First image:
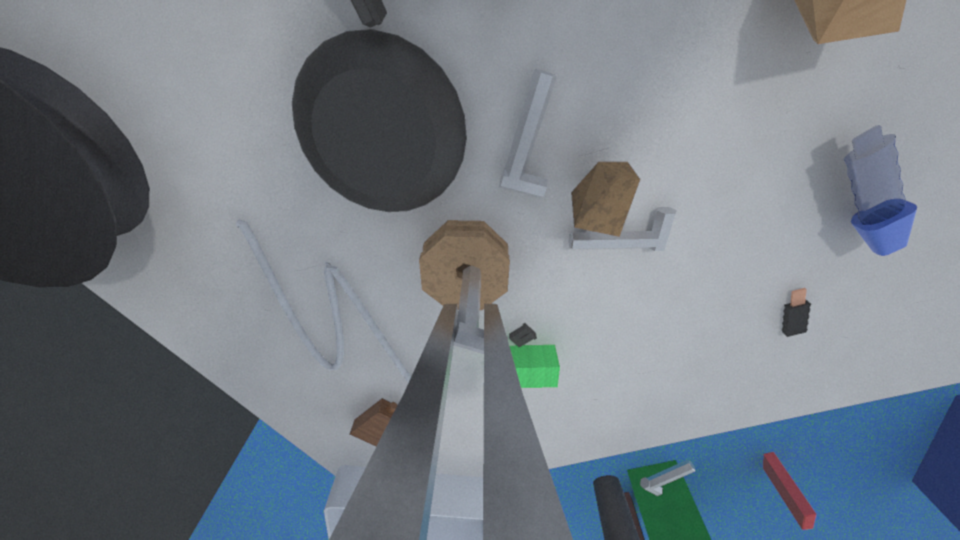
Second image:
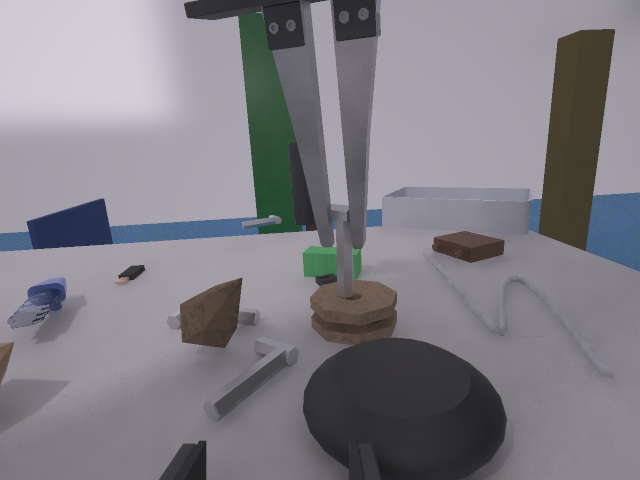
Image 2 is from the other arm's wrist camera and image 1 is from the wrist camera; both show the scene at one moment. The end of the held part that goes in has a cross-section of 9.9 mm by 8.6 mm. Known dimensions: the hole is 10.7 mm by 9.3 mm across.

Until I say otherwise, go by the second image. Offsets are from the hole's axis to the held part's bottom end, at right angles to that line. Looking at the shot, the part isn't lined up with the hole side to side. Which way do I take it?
Right
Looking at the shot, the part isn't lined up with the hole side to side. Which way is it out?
Left
